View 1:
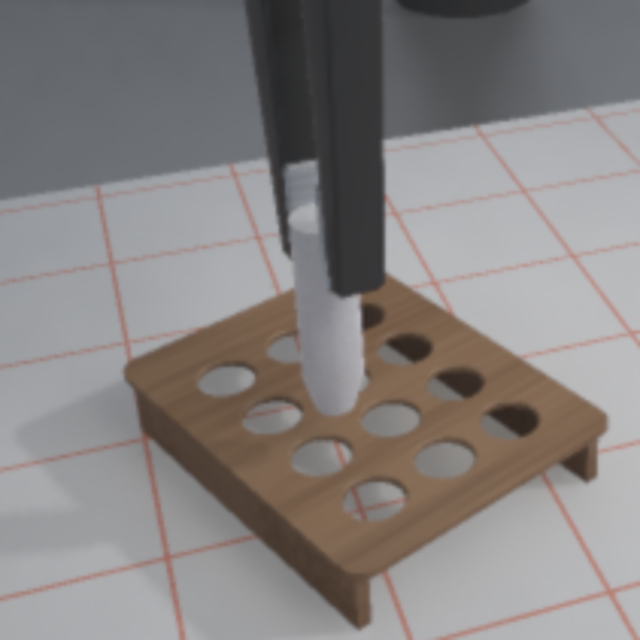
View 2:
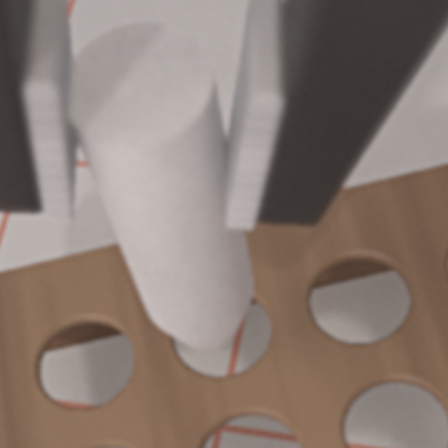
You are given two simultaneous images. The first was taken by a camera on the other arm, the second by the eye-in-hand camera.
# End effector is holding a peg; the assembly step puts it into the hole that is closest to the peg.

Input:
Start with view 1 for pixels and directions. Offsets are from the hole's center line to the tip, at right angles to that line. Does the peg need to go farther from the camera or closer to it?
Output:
Closer to the camera, by 1 mm.
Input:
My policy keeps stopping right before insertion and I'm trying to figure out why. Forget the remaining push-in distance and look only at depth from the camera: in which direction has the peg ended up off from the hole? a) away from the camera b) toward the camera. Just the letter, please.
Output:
a
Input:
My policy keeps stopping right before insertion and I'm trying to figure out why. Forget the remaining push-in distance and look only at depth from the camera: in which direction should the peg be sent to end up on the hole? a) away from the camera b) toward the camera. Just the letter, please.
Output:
b
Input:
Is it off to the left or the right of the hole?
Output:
right
